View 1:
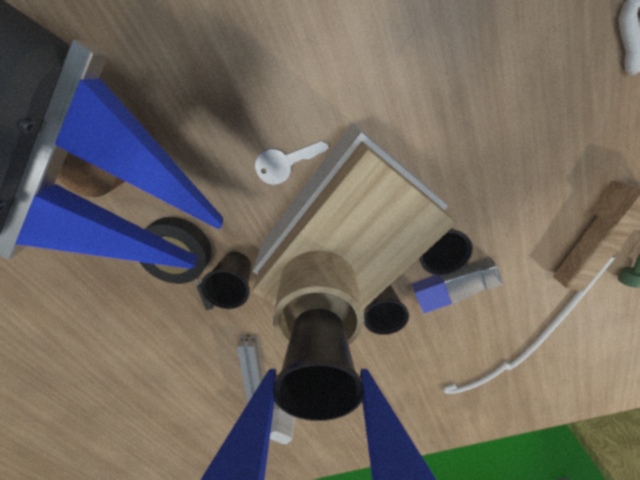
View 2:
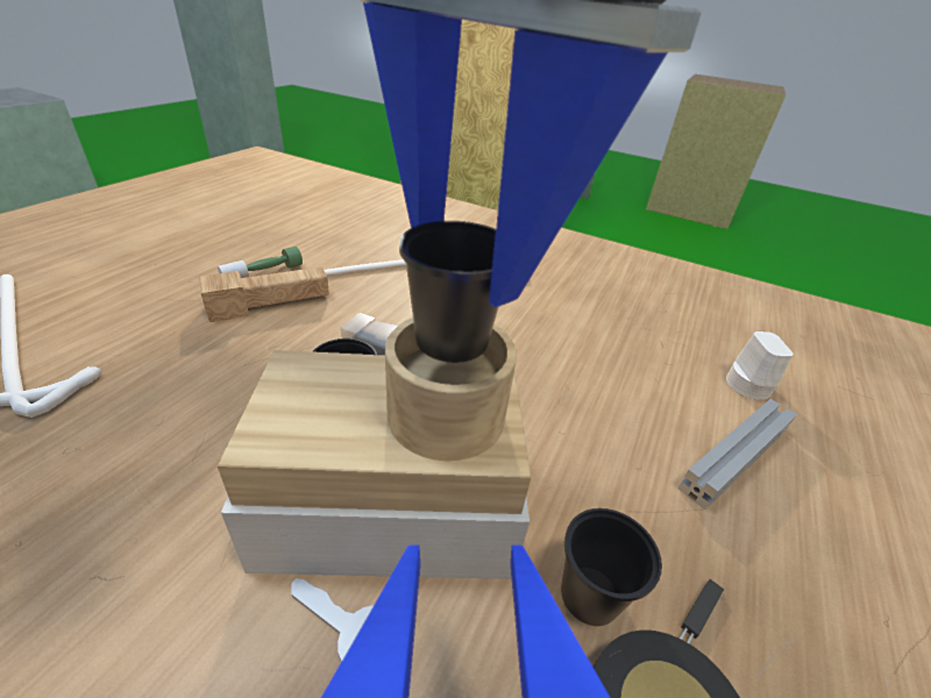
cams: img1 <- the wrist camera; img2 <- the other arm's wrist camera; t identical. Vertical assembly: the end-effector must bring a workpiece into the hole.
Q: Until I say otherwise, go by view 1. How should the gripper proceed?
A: It's lined up and straight, so push it straight in.
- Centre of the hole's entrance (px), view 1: (318, 323)
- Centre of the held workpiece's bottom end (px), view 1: (318, 327)
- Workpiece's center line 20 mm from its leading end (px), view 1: (318, 363)
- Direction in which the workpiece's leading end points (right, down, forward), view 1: [0.00, -0.50, 0.87]
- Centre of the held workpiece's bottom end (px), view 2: (452, 339)
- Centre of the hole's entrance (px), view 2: (451, 346)
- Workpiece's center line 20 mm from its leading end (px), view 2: (456, 286)
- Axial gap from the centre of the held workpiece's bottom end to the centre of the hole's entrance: 2.9 mm
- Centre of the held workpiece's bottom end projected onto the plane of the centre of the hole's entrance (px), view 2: (451, 346)
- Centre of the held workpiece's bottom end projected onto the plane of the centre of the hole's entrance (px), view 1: (318, 323)
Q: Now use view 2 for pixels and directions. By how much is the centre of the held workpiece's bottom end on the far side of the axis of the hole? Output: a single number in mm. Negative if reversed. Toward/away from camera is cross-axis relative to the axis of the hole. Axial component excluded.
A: 0.0
